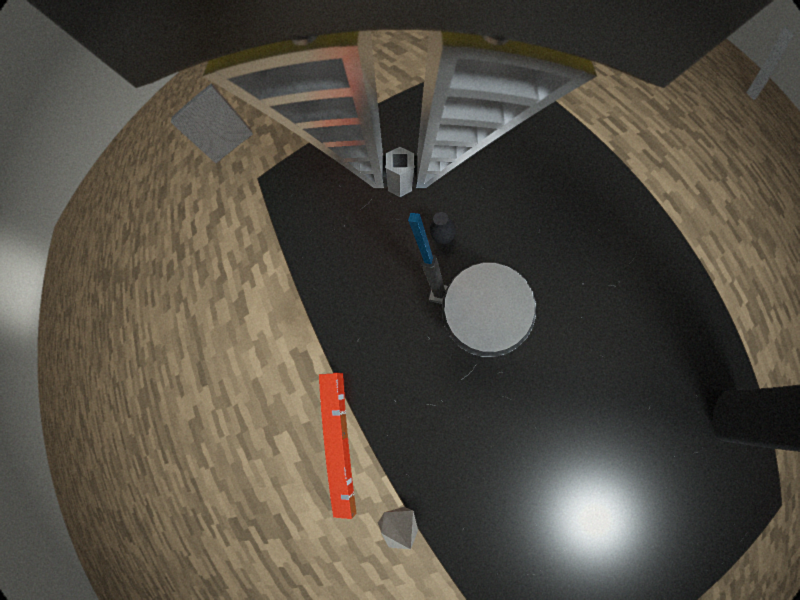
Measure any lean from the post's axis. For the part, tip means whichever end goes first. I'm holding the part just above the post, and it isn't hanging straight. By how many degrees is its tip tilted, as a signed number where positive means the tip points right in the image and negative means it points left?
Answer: -7°

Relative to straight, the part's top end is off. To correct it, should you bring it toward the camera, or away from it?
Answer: away

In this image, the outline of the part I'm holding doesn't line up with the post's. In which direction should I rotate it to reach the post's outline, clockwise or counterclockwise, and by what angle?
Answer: Clockwise, 14°.

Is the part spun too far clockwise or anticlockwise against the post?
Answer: anticlockwise

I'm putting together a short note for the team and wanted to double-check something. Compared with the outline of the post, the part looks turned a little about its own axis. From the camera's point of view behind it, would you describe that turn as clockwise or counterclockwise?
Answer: Counterclockwise

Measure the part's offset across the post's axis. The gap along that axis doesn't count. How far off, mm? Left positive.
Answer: 1.2 mm
